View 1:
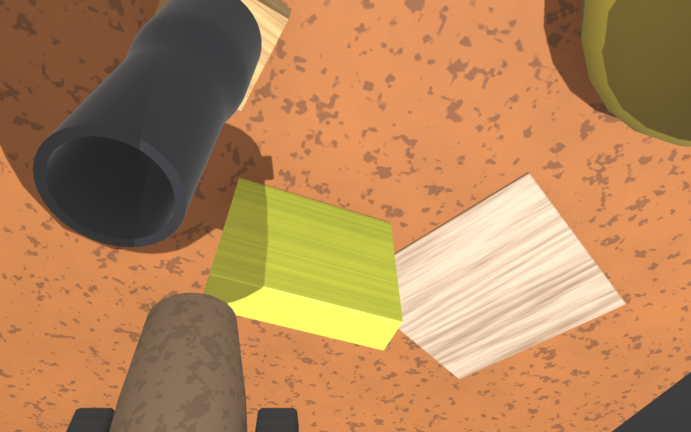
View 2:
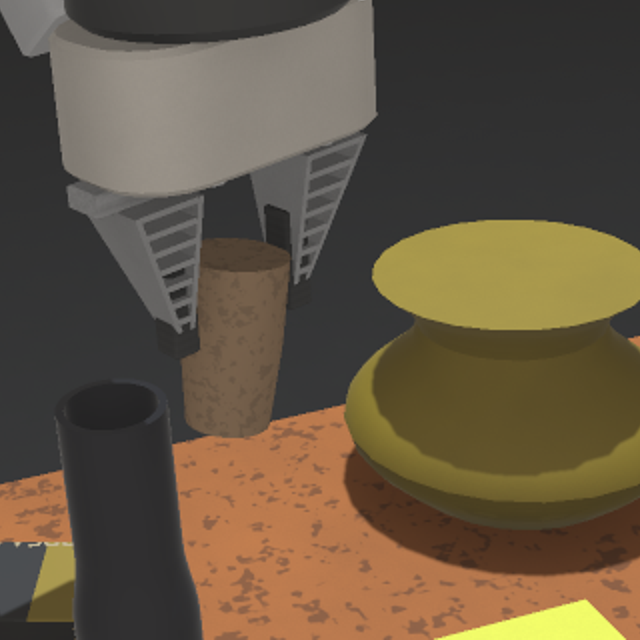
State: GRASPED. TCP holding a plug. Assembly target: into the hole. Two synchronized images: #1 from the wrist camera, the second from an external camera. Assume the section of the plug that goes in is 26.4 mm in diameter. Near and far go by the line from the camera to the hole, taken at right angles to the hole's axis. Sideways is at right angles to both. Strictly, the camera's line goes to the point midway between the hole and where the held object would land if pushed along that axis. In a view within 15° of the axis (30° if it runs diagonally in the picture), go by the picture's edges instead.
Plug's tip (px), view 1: [192, 323]
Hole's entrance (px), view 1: [111, 191]
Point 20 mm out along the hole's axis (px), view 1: [70, 253]
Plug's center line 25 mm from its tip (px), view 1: [182, 414]
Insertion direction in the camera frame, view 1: [0.00, -0.61, 0.79]
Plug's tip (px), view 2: [227, 420]
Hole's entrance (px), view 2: [110, 405]
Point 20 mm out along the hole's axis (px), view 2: [102, 341]
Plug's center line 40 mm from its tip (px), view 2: [233, 274]
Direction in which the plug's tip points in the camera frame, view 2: [-0.01, 0.97, 0.24]
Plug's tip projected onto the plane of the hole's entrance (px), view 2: [229, 437]
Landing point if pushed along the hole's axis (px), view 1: [197, 307]
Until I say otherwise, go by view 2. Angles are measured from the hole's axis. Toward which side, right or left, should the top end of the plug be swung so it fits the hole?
left
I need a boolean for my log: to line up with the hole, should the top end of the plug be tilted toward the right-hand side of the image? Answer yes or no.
no
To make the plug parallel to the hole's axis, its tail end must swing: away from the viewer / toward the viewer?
Toward
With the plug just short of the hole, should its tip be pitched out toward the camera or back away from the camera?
Back away from the camera
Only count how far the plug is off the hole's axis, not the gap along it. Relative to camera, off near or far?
Near
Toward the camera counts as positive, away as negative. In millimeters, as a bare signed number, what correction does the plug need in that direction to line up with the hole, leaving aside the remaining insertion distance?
-23
